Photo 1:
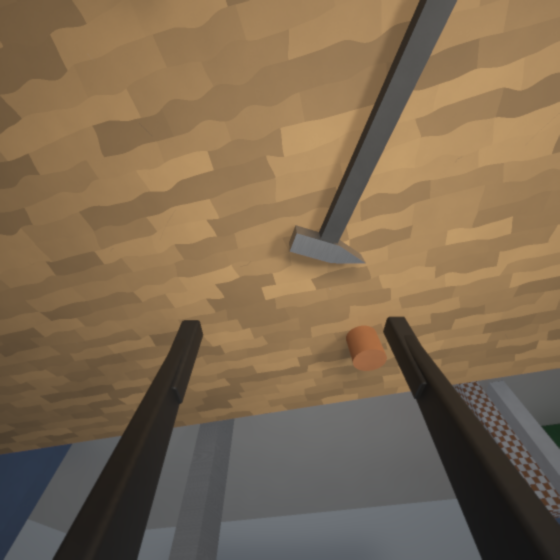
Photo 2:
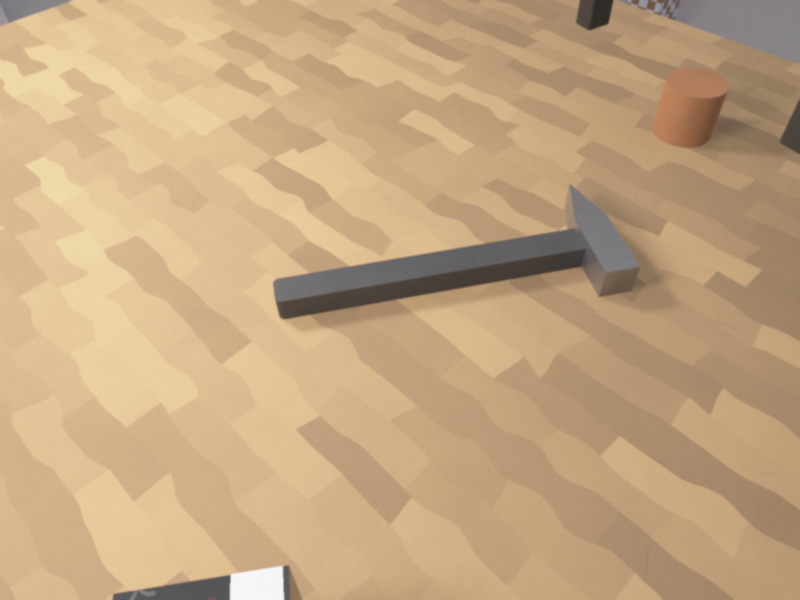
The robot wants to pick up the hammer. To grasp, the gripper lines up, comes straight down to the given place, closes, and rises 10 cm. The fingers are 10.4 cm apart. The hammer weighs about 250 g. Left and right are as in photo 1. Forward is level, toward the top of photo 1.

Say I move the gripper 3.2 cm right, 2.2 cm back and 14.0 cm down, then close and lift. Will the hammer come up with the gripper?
Yes.

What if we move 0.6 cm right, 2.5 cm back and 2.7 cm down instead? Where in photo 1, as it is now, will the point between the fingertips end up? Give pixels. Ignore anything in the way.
(298, 324)

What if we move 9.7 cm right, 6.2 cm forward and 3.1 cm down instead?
(473, 200)

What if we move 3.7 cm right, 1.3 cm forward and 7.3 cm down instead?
(335, 246)

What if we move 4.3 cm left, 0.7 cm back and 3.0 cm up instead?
(208, 381)

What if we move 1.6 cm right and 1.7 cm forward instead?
(325, 303)

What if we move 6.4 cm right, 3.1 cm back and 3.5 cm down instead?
(374, 321)

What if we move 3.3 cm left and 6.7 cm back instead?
(243, 394)
